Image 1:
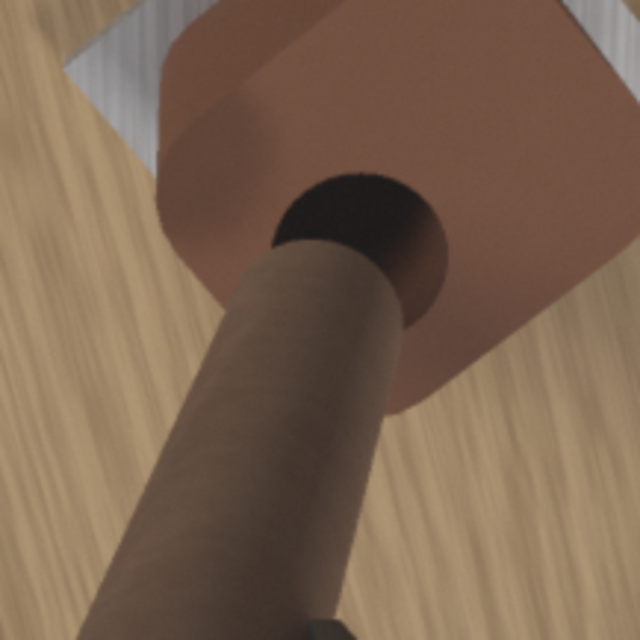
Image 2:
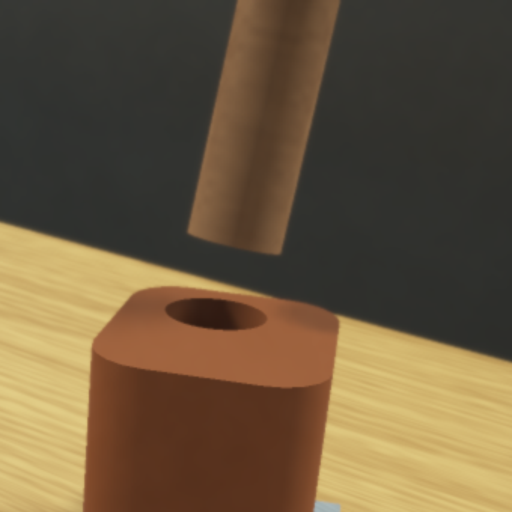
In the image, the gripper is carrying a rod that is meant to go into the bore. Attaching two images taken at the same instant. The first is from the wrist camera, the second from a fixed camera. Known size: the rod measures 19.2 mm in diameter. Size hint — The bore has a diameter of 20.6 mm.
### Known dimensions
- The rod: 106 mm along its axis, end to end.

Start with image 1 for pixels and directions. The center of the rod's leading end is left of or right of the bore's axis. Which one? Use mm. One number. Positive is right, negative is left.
-6.2
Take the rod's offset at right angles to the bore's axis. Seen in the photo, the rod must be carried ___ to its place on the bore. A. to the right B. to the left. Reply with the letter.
A
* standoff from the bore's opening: 13.4 mm
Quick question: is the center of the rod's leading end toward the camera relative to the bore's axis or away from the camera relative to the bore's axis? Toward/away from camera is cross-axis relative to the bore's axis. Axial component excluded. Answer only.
away
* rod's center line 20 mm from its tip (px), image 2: [256, 143]
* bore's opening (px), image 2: [216, 313]
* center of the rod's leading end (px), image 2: [234, 242]
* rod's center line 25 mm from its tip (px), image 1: [284, 414]
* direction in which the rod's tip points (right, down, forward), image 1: [0.21, -0.22, 0.95]
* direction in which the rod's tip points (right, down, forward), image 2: [-0.22, 0.95, 0.20]
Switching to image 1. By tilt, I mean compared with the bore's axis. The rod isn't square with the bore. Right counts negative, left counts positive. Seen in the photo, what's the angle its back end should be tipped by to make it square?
-11°
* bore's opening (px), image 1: [359, 258]
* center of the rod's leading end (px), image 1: [316, 322]
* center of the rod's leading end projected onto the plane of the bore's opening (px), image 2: [227, 305]
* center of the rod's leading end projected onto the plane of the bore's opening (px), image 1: [309, 281]
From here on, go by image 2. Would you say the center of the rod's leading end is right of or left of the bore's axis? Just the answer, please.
right
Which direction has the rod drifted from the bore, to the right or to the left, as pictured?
It has drifted to the right.
